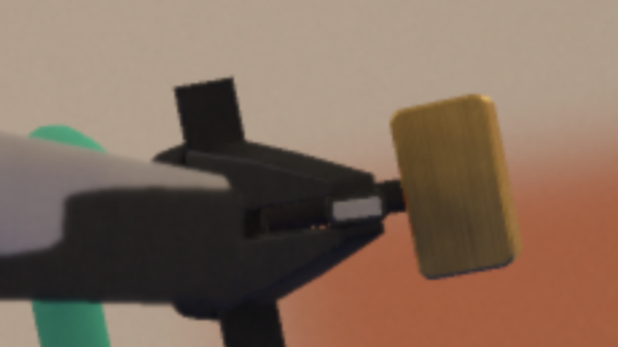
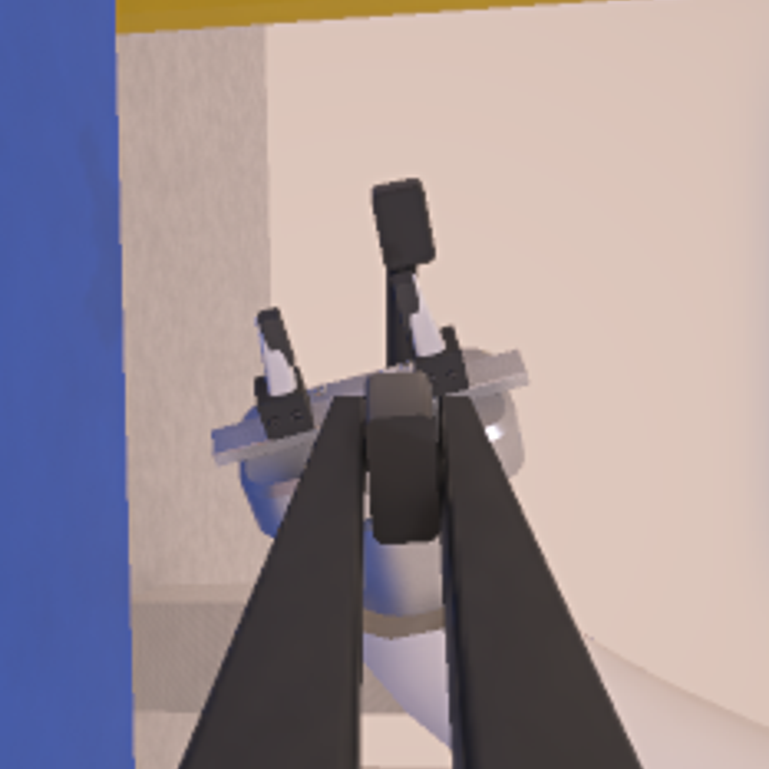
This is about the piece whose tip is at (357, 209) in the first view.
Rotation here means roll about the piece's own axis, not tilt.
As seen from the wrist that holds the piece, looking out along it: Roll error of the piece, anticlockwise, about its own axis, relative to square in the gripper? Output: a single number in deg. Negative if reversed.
4
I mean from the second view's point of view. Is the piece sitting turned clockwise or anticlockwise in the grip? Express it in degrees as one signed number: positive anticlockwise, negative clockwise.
4
